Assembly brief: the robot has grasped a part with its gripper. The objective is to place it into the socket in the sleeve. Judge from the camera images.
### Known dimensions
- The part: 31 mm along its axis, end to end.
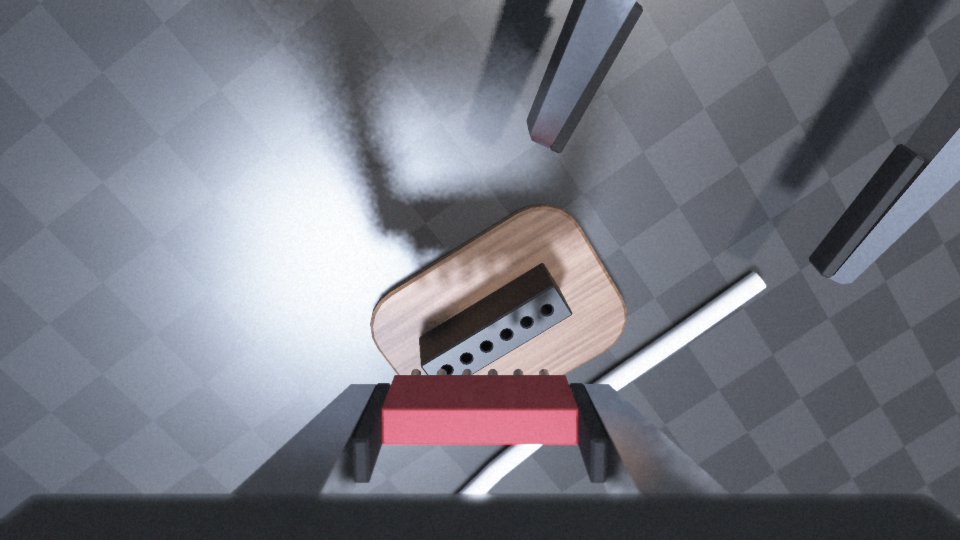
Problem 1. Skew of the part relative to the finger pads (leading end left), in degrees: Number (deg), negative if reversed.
0

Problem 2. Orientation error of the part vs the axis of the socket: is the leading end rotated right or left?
right

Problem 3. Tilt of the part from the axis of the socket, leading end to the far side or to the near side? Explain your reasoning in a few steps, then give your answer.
If it were straight, the part would be seen about 29° from end-on
It's seen about 16° from end-on
Its back end leans 29 - 16 = 13° to the near side, so its leading end points to the far side
Answer: far side

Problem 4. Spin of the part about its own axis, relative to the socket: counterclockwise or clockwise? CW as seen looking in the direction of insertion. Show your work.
Across its leading end, its midline runs from (412, 373) to (547, 373)
Matched to the socket, that would run from (423, 408) to (537, 338)
So it's rolled about 32° clockwise
Answer: clockwise

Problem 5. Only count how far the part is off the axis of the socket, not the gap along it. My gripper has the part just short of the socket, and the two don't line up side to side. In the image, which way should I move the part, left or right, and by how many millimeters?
Right, 5.0 mm

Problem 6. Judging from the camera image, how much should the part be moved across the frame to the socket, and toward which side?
5.0 mm toward the right

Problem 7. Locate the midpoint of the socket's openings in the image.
(496, 340)

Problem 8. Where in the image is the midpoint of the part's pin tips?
(479, 373)

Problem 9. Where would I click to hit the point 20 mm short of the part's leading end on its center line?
(479, 405)

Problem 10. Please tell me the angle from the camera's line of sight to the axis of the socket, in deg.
27°

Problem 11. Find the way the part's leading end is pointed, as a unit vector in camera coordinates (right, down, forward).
[0.00, -0.15, 0.99]

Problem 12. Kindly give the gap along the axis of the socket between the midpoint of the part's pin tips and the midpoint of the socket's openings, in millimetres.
13.4 mm

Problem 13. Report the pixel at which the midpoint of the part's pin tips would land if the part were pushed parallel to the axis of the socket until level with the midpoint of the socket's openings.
(473, 343)

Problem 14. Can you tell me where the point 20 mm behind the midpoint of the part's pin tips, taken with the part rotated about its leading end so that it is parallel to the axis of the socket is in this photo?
(491, 428)
